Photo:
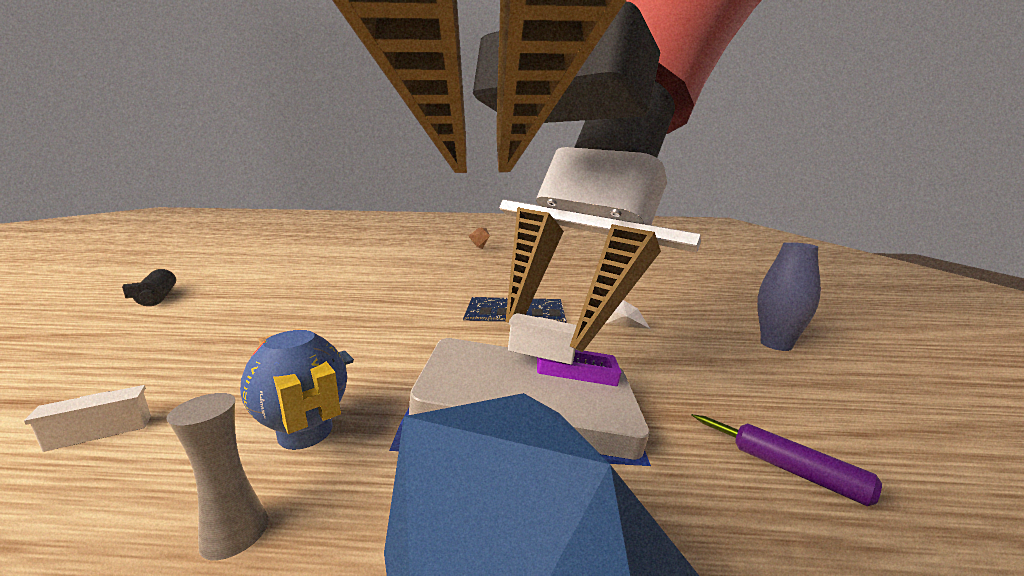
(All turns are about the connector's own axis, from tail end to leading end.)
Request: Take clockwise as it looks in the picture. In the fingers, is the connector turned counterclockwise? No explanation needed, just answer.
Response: yes
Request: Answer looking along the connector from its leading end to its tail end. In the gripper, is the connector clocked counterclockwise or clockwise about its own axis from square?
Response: clockwise
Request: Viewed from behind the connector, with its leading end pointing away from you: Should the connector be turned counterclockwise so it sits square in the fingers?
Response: no
